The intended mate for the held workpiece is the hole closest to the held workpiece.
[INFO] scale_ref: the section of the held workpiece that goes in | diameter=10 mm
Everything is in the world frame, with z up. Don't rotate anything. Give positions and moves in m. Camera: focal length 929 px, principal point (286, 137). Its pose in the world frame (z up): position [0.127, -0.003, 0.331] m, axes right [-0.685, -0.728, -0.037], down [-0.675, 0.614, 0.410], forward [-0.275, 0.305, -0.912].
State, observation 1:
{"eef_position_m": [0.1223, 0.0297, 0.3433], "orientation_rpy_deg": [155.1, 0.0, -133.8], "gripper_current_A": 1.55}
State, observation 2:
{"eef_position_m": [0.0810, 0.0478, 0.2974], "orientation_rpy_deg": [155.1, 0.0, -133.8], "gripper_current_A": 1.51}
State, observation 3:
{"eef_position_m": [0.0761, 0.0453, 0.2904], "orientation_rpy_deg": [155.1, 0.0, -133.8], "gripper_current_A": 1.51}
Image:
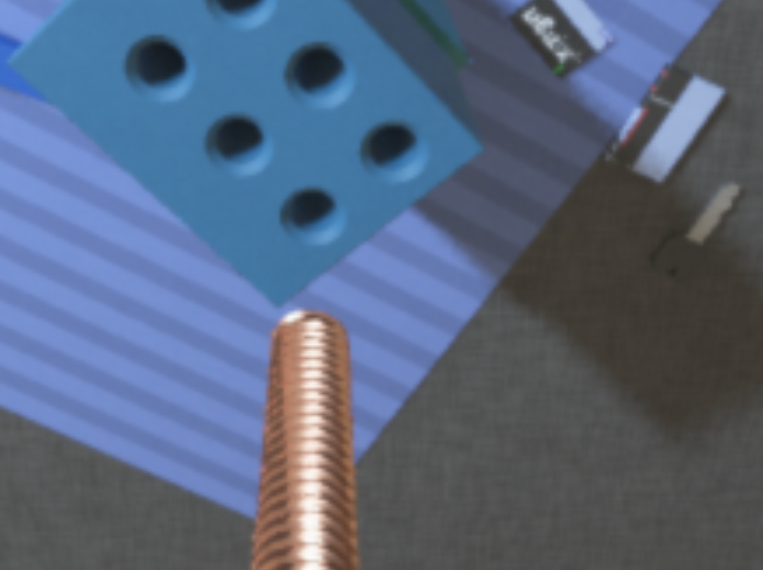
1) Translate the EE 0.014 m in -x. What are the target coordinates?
[0.0621, 0.0453, 0.2904]

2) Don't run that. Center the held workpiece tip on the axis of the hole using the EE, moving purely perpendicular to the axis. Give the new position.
[0.0778, 0.0426, 0.2904]

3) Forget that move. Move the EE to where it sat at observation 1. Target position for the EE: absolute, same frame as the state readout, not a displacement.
[0.1223, 0.0297, 0.3433]
